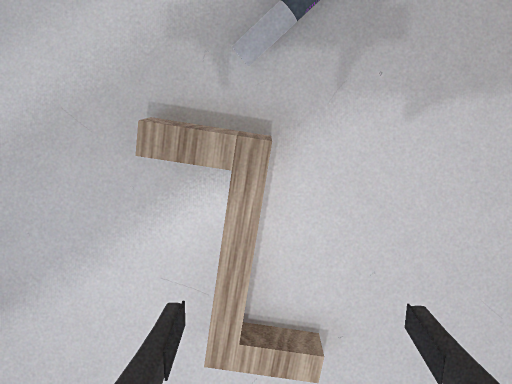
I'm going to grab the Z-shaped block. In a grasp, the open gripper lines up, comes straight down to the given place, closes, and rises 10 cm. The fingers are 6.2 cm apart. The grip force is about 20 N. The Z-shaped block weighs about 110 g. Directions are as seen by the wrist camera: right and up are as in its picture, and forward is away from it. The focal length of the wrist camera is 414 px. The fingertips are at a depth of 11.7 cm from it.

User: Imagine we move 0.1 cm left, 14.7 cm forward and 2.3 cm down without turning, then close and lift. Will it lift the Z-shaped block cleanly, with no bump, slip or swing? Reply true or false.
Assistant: false

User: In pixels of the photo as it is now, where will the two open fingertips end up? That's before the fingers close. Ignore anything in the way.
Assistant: (222, 281) and (319, 283)

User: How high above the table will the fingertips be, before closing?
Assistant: 3.9 cm
